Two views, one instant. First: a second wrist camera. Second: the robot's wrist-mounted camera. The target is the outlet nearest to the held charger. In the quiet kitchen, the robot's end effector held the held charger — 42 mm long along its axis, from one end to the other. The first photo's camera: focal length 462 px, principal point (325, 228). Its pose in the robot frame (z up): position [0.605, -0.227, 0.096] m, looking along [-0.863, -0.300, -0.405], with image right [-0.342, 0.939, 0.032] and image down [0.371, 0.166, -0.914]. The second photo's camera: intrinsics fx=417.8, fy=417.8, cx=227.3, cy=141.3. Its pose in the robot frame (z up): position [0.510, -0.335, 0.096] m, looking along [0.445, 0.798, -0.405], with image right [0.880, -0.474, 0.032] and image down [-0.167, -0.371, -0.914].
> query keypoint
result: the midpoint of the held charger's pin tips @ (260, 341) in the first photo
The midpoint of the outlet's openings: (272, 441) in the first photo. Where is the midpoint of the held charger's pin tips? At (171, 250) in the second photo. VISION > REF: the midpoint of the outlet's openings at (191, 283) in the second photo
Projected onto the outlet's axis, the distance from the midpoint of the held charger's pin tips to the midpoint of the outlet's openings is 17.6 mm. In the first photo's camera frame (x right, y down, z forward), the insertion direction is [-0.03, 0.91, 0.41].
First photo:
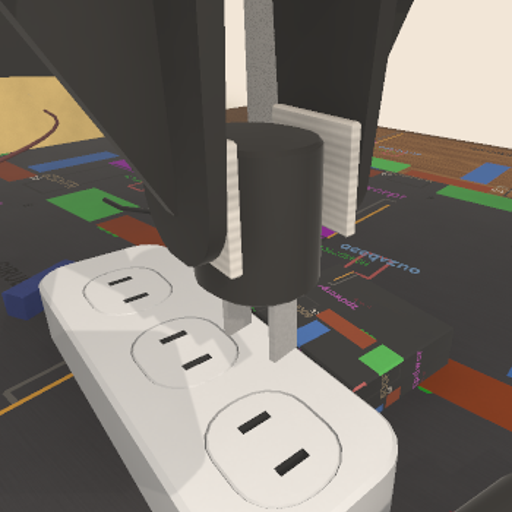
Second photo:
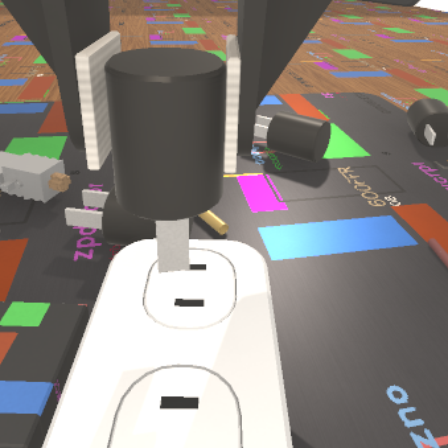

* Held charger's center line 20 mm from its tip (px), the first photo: (257, 253)
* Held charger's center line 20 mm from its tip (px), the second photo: (169, 169)
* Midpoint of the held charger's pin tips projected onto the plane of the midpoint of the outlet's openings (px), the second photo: (173, 310)
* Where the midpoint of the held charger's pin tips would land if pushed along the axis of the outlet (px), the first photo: (262, 407)

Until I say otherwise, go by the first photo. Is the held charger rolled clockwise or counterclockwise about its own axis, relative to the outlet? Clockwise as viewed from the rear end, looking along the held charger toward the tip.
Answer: Counterclockwise

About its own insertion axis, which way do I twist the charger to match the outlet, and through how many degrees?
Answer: Clockwise, through 10.4 degrees.

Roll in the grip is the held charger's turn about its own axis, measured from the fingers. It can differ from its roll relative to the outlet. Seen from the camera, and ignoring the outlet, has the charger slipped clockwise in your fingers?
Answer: No

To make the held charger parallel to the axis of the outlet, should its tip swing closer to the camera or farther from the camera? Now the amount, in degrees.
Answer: 0.0°

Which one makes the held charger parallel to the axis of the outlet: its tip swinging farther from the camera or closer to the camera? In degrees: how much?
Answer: 0.0°

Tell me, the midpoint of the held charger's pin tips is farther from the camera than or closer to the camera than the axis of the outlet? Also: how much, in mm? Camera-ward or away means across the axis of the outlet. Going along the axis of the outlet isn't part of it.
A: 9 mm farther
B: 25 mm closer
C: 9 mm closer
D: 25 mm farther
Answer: A

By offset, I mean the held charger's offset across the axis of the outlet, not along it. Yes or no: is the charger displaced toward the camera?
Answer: No
